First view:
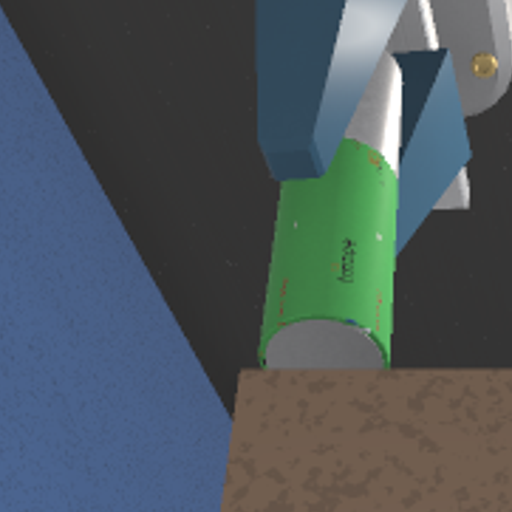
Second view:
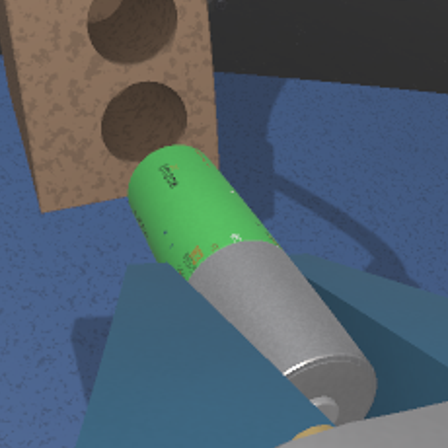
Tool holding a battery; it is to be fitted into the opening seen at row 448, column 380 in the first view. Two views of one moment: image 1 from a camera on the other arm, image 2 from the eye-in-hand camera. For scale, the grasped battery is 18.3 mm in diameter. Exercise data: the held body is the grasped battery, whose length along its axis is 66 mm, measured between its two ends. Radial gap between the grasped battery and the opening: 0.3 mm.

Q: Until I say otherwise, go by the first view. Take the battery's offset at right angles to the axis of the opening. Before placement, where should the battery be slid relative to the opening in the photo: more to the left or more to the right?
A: It should be slid more to the right.
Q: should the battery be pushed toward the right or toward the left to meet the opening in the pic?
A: toward the right
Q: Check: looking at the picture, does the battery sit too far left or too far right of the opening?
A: Too far left
